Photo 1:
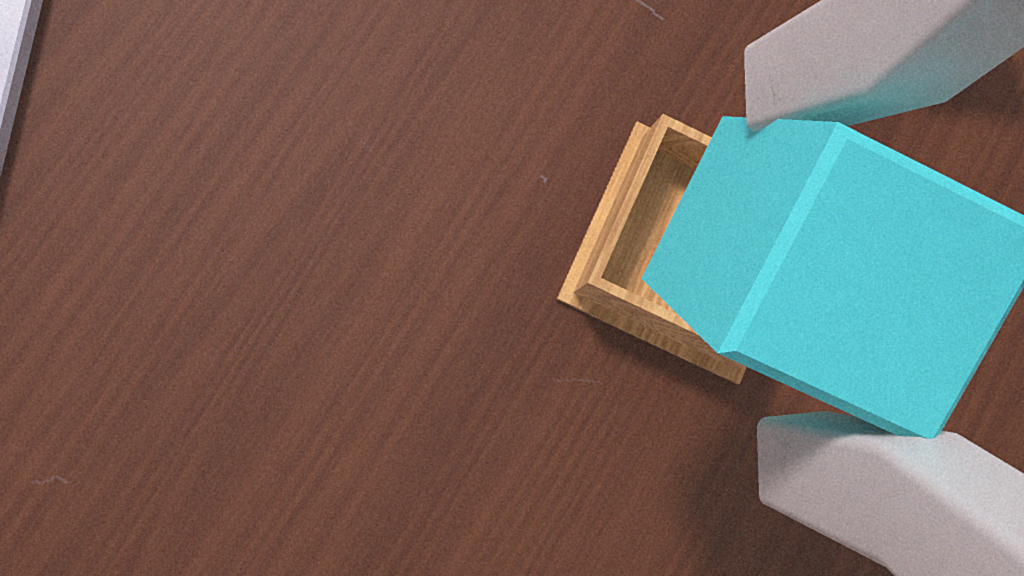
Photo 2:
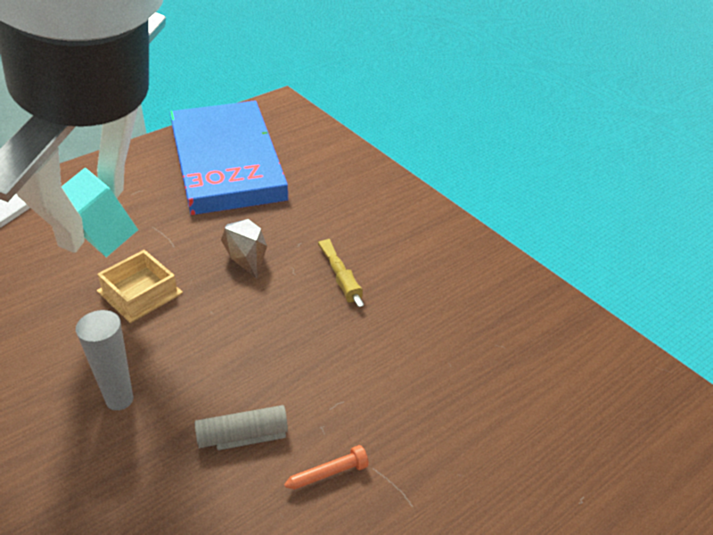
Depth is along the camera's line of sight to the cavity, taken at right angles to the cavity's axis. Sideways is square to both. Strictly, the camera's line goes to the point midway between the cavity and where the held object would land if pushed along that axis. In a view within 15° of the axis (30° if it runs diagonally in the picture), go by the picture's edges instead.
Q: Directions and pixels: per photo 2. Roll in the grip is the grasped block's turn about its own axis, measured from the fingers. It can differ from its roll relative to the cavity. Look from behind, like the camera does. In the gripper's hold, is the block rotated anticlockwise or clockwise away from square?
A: It's rotated clockwise by 27 degrees.
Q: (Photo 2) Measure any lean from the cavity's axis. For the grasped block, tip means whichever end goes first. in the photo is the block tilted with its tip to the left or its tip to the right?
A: right
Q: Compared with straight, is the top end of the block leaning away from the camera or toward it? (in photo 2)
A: Toward
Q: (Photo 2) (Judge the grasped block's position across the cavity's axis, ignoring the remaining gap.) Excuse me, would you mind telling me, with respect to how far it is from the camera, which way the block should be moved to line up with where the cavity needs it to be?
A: Farther from the camera
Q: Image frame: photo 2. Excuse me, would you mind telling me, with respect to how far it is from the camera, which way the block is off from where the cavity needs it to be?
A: Too near the camera
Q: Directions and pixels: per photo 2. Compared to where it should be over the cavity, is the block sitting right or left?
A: left
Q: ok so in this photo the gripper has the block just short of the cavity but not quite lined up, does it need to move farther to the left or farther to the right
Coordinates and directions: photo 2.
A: farther to the right
